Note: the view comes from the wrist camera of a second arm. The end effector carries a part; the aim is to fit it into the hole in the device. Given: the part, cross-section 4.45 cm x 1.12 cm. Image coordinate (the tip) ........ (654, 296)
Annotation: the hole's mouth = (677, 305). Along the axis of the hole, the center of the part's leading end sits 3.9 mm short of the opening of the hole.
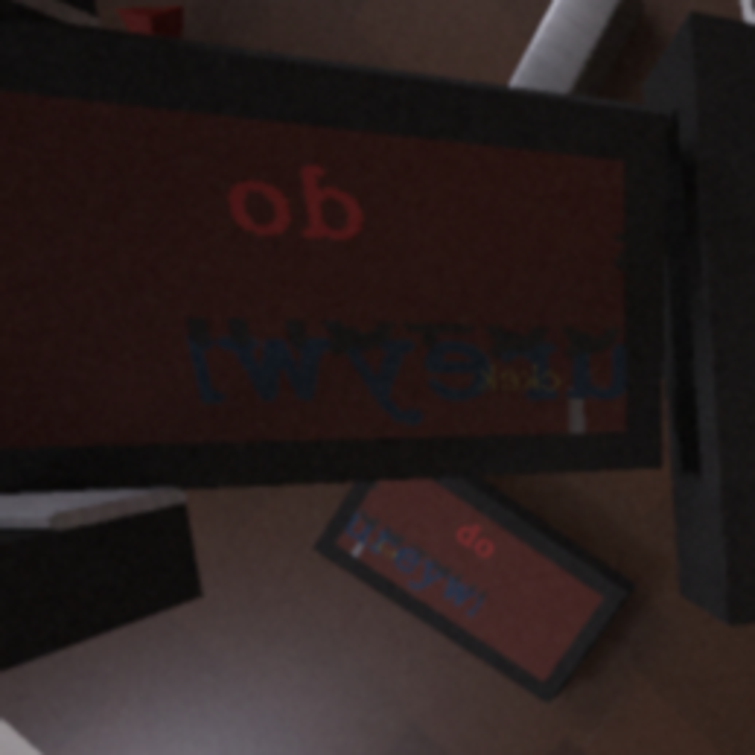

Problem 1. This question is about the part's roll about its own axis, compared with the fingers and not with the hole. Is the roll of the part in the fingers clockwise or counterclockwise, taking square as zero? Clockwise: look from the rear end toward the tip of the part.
Clockwise
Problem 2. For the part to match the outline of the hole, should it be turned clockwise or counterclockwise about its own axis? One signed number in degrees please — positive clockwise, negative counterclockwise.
-21
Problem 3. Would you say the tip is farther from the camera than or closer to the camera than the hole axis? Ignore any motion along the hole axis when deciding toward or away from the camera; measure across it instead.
Closer
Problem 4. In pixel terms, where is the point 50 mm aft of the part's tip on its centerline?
(172, 274)
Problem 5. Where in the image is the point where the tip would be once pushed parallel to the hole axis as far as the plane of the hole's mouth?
(684, 297)
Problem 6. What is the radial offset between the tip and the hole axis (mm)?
4 mm
